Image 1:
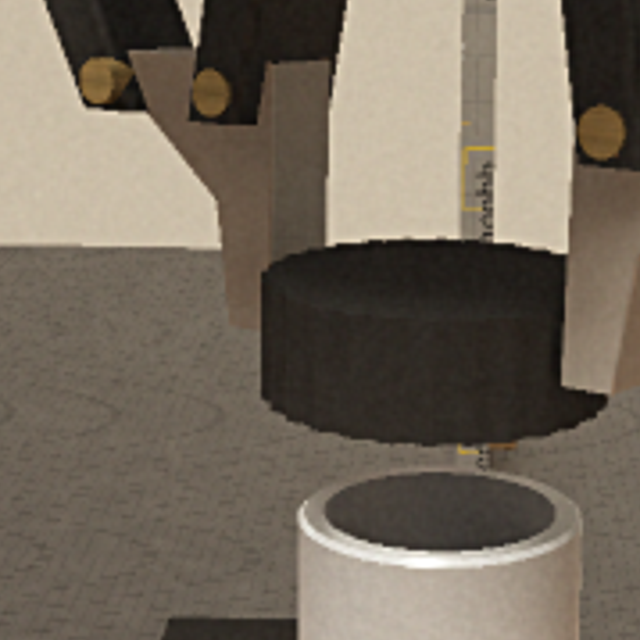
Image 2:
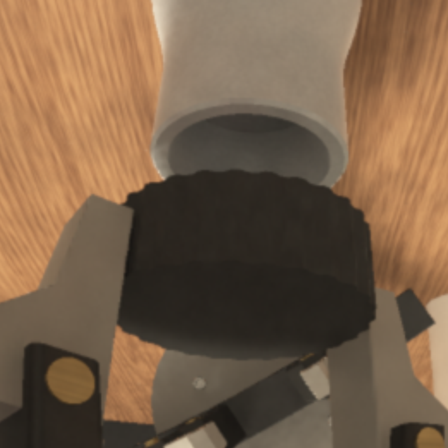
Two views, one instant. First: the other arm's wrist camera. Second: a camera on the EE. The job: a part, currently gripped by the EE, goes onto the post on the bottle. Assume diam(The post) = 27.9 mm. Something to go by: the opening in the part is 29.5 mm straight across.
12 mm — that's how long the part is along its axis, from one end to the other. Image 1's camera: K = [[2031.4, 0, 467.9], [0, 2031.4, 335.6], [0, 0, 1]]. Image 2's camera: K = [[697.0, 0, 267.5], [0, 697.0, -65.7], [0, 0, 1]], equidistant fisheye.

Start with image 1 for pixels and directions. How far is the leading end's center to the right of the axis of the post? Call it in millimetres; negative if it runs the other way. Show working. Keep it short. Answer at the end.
Leading end at (435, 392), post at (440, 509)
Gap along the axis ≈ 12.1 mm
Pushed straight on, it lands at (433, 510)
Its miss has a component of 6.6 px to the left
Scale that way ≈ 10.19 px/mm
Offset = 6.6 / 10.19 = 0.6 mm
Answer: -0.6
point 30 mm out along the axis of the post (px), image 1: (444, 210)
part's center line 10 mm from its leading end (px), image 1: (437, 291)
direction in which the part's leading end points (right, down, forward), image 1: [-0.02, 0.97, 0.26]
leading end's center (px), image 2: (240, 238)
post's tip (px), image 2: (248, 163)
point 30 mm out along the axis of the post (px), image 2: (239, 367)
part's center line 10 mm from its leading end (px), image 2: (237, 308)
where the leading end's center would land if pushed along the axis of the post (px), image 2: (244, 164)
